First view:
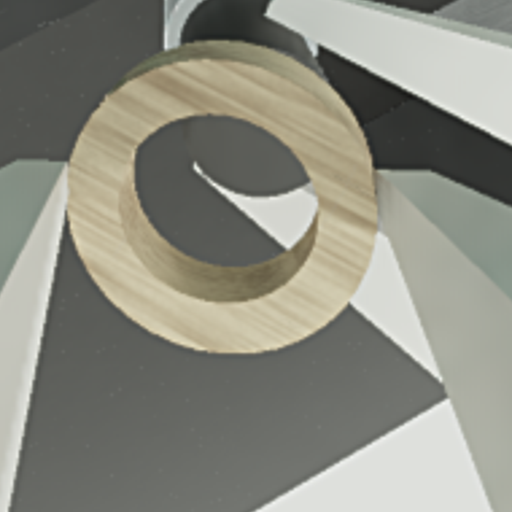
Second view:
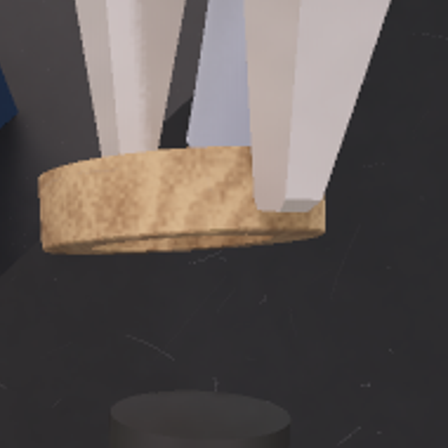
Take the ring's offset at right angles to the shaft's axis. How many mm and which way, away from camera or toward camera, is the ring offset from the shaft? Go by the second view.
6.2 mm away from the camera.
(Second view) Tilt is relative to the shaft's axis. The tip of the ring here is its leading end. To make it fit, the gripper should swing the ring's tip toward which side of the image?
Left
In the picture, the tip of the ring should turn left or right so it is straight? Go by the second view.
left
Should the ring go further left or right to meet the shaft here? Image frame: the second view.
right
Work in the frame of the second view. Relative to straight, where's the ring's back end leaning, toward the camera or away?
It's leaning away from the camera.
